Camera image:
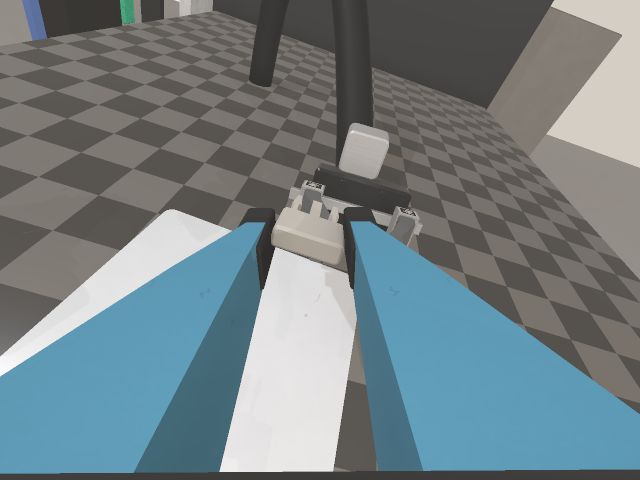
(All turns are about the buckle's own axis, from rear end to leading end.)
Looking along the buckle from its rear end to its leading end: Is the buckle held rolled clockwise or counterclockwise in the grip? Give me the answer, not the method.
clockwise
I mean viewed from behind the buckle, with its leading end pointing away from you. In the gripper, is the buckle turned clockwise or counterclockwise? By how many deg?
clockwise, 18.4°
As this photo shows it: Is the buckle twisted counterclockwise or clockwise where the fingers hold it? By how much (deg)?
clockwise, 18.4°
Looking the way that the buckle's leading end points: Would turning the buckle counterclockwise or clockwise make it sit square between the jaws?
counterclockwise
